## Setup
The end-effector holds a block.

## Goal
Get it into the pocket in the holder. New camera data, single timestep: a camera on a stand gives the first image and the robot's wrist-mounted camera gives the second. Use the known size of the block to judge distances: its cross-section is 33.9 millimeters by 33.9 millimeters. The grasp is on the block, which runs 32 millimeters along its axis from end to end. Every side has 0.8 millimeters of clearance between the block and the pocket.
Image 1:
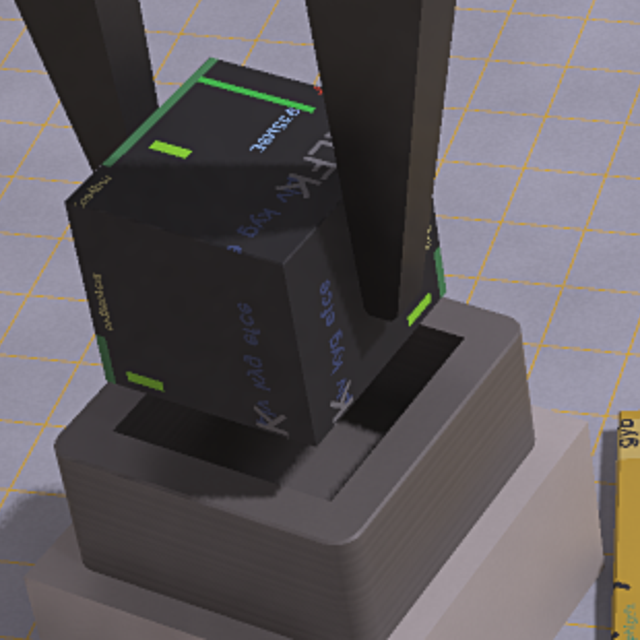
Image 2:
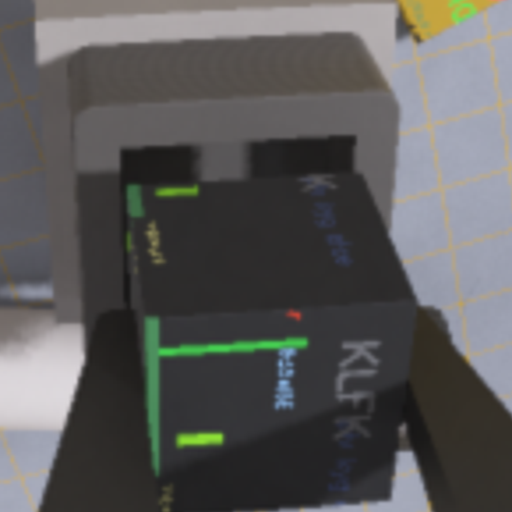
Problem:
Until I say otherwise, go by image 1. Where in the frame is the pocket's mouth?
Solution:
(291, 383)
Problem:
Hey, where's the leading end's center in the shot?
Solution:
(279, 337)
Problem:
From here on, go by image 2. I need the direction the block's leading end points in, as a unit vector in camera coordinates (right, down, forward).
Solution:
[0.00, -0.49, 0.87]
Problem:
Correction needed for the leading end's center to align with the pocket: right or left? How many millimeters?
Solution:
0.4 mm right
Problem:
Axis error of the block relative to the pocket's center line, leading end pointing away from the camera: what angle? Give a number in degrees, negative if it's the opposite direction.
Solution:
0
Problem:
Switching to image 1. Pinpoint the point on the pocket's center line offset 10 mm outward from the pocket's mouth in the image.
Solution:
(281, 330)
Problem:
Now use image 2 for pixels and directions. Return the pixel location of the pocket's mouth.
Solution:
(237, 243)
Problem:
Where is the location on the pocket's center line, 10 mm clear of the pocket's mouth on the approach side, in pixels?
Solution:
(246, 279)
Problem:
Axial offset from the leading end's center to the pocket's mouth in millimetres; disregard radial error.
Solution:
8.9 mm
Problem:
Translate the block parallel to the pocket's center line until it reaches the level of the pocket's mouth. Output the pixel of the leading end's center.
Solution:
(235, 245)
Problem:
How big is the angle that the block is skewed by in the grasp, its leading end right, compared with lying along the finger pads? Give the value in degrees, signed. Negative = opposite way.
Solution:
0
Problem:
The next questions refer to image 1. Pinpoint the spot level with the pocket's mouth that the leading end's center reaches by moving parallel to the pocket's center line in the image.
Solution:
(288, 384)
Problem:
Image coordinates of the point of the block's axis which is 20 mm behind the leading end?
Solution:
(258, 226)
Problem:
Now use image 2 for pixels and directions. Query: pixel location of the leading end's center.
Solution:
(243, 277)
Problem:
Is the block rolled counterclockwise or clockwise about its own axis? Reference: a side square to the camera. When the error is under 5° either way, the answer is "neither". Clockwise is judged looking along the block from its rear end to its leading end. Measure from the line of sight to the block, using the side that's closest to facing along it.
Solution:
clockwise
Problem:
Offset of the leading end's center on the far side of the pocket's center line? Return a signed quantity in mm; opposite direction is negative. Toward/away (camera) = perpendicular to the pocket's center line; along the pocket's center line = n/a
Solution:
0.2
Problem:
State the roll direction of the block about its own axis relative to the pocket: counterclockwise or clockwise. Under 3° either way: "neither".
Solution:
neither
